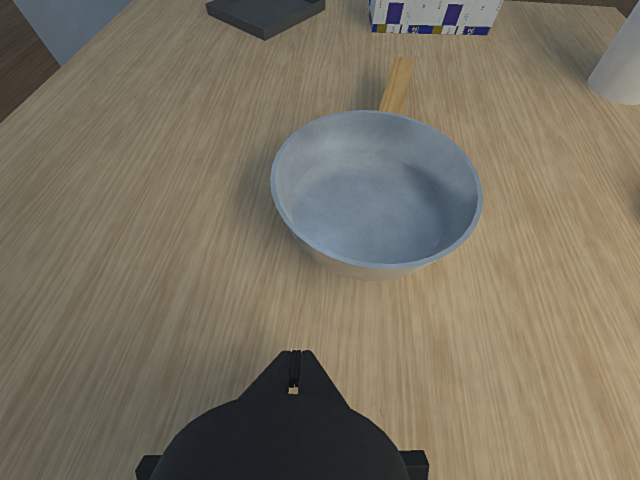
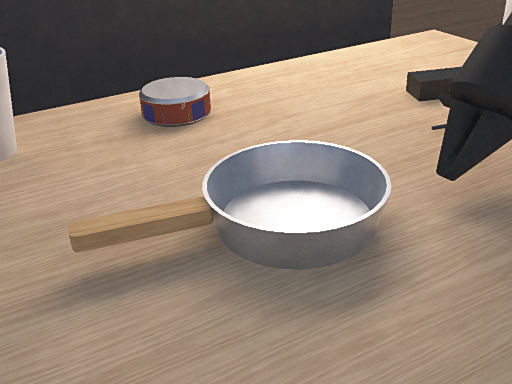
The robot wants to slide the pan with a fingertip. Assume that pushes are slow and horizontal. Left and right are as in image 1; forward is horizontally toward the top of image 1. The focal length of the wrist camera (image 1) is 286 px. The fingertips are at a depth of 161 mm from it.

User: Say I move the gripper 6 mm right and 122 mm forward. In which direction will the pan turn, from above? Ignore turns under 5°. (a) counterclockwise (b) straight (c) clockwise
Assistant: c

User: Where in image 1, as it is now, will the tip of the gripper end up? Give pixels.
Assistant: (310, 189)

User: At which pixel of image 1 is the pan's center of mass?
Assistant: (370, 191)

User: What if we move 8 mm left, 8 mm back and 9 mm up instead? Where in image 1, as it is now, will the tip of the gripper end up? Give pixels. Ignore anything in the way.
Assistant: (279, 366)

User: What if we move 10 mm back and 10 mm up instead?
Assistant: (294, 371)

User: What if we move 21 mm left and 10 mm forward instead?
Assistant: (260, 336)

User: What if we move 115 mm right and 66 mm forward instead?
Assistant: (467, 252)
